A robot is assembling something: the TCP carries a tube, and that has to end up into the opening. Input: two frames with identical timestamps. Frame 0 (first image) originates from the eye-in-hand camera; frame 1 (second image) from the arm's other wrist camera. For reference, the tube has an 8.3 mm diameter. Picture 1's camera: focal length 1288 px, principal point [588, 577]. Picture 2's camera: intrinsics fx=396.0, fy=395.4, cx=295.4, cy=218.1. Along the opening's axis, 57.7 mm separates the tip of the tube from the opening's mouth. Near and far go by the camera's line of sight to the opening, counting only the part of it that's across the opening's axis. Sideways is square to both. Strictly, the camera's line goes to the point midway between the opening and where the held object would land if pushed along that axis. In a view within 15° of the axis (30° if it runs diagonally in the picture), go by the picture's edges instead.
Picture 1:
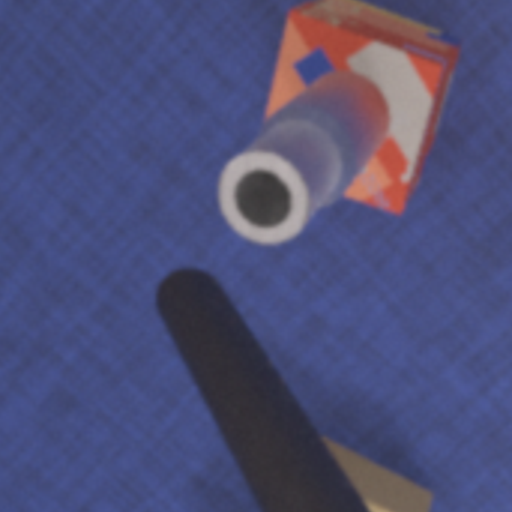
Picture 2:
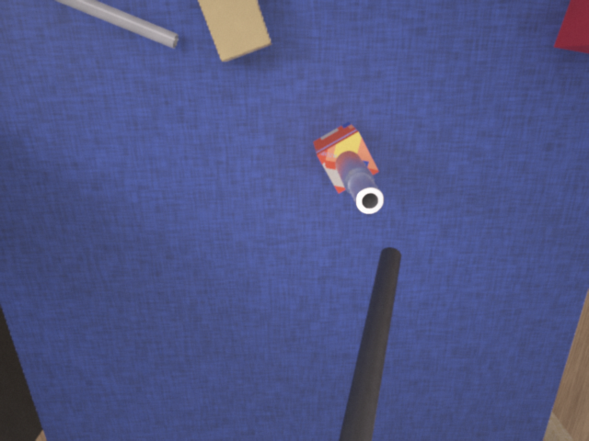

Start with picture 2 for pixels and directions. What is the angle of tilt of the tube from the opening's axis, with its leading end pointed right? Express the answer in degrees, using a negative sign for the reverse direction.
25
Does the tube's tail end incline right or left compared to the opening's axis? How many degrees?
Left, 25°
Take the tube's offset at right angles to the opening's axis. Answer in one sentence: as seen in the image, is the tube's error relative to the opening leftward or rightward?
Its error is leftward.
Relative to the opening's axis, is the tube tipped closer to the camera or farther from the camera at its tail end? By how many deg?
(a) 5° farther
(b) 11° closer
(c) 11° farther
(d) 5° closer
a
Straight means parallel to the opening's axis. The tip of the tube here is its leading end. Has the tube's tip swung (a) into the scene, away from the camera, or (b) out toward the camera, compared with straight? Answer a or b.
b
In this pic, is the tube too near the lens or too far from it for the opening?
Too far
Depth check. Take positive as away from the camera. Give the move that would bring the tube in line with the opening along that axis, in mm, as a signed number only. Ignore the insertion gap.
-1.4
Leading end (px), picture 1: [190, 300]
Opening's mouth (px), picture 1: [263, 199]
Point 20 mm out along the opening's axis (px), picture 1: [233, 228]
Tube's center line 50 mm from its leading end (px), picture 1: [291, 471]
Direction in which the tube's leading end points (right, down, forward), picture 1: [-0.42, -0.48, 0.77]
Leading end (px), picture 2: [390, 255]
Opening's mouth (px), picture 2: [369, 200]
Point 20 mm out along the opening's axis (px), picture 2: [377, 214]
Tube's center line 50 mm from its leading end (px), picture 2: [369, 363]
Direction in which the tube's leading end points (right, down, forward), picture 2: [0.31, -0.60, 0.74]
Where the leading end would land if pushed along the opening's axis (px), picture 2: [365, 206]
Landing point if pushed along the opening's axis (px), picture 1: [286, 198]
